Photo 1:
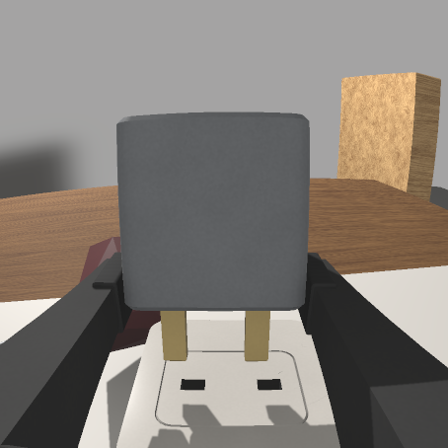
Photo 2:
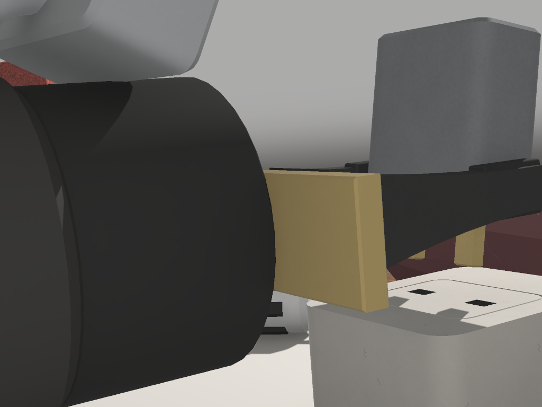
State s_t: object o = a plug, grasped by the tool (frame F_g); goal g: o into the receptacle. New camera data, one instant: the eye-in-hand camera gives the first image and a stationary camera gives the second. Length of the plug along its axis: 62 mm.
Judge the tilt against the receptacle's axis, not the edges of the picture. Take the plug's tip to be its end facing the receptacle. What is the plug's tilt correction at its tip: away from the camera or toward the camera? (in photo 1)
The tip needs 11° away from the camera.

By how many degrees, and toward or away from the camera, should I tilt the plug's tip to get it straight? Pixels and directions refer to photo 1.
11 degrees, away from the camera.

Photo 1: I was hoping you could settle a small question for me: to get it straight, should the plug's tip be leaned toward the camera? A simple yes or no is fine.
No

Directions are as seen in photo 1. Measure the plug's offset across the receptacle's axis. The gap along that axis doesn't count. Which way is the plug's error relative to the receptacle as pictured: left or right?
Left

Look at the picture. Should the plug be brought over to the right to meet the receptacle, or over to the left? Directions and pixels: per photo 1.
right

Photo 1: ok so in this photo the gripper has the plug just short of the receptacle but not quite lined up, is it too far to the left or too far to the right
too far to the left

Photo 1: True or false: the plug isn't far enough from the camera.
False
